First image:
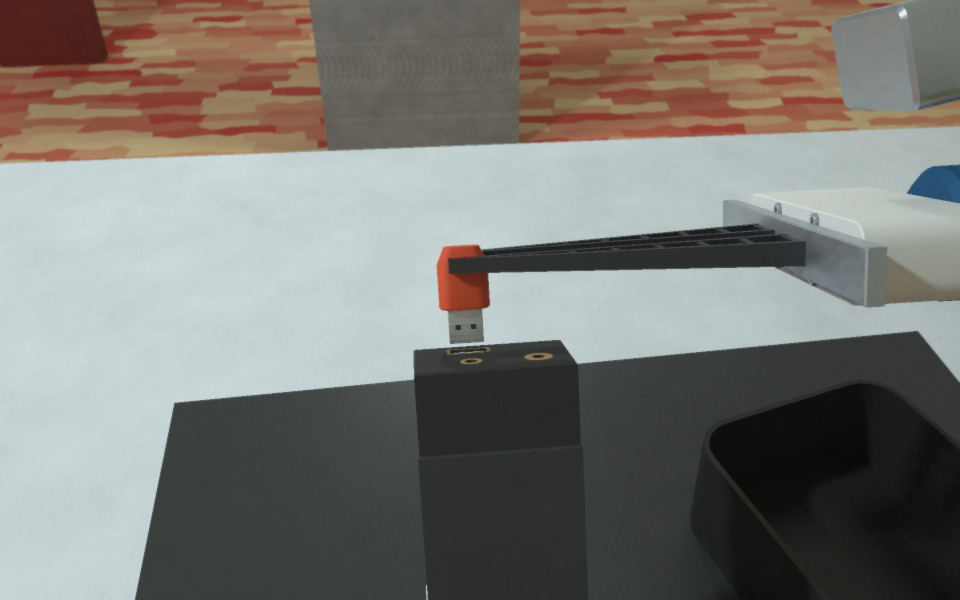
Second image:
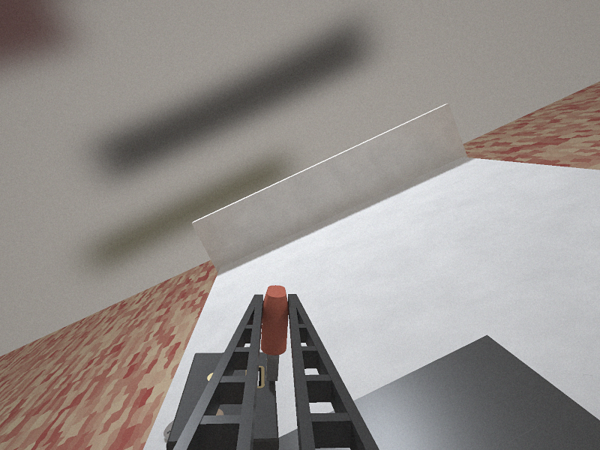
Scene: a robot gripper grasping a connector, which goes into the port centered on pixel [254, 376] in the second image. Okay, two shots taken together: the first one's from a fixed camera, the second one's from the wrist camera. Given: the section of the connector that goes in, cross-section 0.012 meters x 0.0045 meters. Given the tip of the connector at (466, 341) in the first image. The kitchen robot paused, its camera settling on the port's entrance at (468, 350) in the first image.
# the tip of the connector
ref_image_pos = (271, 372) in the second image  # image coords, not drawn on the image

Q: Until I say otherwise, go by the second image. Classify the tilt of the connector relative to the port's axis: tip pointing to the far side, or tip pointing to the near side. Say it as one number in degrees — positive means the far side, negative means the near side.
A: 0

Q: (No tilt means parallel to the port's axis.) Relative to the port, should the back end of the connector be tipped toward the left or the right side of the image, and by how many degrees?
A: Toward the left side, 2 degrees

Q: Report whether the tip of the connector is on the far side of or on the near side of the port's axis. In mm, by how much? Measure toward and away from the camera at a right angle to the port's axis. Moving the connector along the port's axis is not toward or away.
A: 0 mm

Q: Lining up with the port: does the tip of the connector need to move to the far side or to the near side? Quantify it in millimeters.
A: 0 mm

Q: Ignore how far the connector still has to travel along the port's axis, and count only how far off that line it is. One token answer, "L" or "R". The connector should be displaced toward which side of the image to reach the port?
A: L

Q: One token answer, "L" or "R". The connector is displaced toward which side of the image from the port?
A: R

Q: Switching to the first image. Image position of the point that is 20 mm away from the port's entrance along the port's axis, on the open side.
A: (465, 293)

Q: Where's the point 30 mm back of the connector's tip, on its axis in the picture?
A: (461, 256)

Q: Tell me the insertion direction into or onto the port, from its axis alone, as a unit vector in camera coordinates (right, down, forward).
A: [0.06, 0.98, 0.18]

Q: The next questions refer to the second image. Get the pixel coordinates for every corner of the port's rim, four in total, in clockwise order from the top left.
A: (248, 367), (261, 367), (261, 386), (247, 386)

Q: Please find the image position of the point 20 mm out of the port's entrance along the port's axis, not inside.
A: (255, 329)

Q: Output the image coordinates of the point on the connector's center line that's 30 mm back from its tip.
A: (276, 300)

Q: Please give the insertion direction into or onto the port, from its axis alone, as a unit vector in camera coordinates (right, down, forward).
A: [-0.03, 0.98, 0.19]

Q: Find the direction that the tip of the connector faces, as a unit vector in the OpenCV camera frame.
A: [-0.06, 0.98, 0.19]

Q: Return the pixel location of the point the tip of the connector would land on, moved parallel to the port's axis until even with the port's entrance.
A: (271, 376)

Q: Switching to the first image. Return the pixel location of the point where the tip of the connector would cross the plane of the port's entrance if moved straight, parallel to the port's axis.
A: (467, 346)
